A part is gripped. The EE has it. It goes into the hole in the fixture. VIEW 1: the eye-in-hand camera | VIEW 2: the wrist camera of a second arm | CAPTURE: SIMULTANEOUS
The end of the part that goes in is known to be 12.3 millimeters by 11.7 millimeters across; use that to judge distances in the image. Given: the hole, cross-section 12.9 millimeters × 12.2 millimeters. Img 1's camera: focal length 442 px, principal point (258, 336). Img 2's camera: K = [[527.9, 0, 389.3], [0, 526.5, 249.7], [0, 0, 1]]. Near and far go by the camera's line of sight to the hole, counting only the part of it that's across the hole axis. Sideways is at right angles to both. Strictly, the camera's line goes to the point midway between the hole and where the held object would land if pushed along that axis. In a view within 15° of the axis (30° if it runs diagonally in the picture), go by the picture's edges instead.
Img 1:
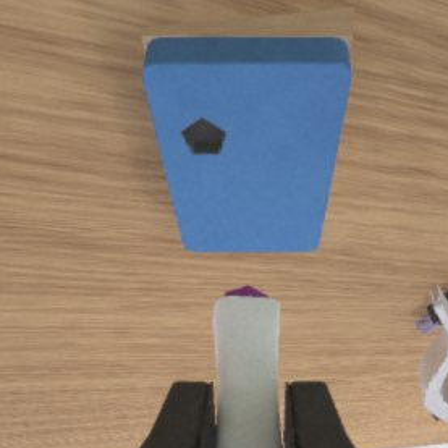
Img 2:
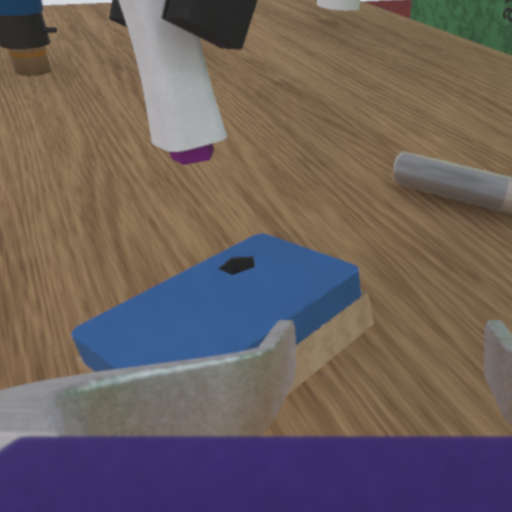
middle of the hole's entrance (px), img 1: (204, 138)
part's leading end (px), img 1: (245, 297)
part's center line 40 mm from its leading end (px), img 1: (247, 440)
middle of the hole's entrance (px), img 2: (238, 264)
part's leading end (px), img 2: (194, 157)
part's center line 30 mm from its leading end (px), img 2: (168, 48)
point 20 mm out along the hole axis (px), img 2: (226, 214)
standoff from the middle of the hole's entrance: 46.9 mm
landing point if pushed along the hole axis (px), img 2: (229, 292)
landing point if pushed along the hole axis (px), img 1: (247, 174)
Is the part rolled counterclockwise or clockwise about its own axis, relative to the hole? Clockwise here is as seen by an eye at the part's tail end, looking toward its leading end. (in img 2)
clockwise
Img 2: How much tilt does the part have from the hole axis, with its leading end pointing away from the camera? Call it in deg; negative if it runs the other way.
1
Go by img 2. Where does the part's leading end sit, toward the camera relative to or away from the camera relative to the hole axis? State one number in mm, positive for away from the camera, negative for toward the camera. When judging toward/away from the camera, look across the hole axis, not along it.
-17.8
